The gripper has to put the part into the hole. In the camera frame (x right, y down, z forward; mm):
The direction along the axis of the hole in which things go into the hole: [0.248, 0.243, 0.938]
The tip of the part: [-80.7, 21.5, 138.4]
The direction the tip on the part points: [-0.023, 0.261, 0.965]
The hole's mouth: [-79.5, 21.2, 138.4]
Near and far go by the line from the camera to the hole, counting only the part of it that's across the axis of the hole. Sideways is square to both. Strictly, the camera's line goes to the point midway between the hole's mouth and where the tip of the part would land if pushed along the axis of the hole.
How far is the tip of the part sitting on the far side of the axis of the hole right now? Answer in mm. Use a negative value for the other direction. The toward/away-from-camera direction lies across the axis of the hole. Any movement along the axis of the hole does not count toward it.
1.1
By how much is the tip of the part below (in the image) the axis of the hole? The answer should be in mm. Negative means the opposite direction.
0.5
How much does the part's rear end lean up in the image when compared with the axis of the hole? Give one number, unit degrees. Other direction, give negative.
3
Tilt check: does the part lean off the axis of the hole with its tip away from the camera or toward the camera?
Away
